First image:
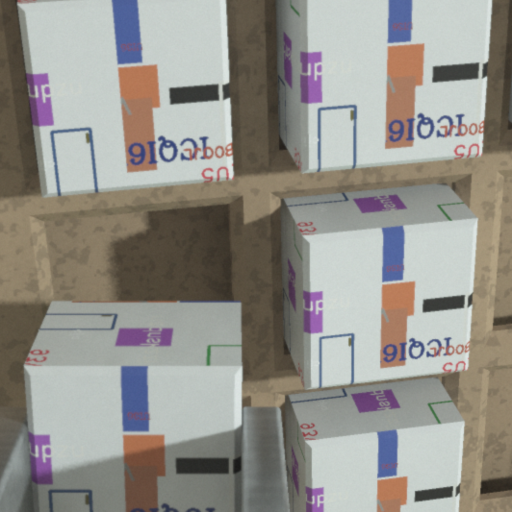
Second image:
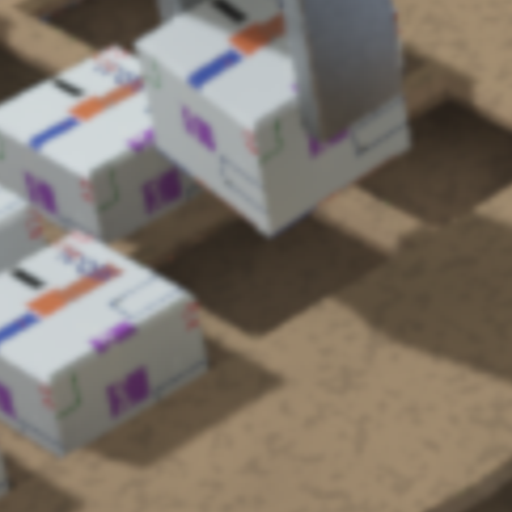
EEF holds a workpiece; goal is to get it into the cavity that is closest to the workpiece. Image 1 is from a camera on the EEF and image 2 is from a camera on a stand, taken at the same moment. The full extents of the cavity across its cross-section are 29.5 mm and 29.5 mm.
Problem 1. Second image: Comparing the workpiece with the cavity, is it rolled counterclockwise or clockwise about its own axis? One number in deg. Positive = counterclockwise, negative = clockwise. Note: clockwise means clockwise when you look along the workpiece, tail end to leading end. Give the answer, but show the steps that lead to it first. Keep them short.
Across its leading end, its midline runs from (218, 193) to (347, 111)
Matched to the cavity, that would run from (221, 195) to (344, 109)
So it's rolled about 3° clockwise
=> -3

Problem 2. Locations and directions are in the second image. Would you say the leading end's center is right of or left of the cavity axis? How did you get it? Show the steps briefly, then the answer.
Leading end at (283, 152), cavity at (266, 252)
Gap along the axis ≈ 16.7 mm
Pushed straight in, it lands at (297, 239)
Its miss has a component of 33.3 px right
Scale that way ≈ 6.41 px/mm
Offset = 33.3 / 6.41 = 5.2 mm
=> Right

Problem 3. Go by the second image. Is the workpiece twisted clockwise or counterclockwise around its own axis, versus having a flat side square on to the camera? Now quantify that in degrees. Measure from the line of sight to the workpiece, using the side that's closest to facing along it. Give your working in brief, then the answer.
Across its leading end, its midline runs from (218, 193) to (347, 111)
Square to the camera, that would run from (200, 164) to (366, 139)
So it's rolled about 33° counterclockwise
=> Counterclockwise, 33 degrees

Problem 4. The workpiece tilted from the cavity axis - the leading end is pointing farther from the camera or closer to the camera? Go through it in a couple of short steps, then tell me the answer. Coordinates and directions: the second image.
If it were straight, the workpiece would be seen about 57° from end-on
It's seen about 46° from end-on
Its tail end leans 57 - 46 = 11° closer to the camera, so its leading end points farther from the camera
=> Farther

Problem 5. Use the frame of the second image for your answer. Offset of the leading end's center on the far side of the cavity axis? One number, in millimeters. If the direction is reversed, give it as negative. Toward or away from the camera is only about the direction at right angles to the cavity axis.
2.4
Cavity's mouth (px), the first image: (145, 299)
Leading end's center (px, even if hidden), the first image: (149, 383)
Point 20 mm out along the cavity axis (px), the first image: (156, 362)
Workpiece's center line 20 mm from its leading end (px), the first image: (138, 449)
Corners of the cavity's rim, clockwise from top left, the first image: (43, 225), (231, 207), (238, 365), (64, 385)
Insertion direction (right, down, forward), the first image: [-0.16, -0.42, 0.89]
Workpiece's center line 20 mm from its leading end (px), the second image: (268, 57)
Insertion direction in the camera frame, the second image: [0.04, 0.78, 0.62]
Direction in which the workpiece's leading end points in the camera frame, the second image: [0.00, 0.65, 0.76]
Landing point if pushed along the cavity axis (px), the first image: (141, 329)
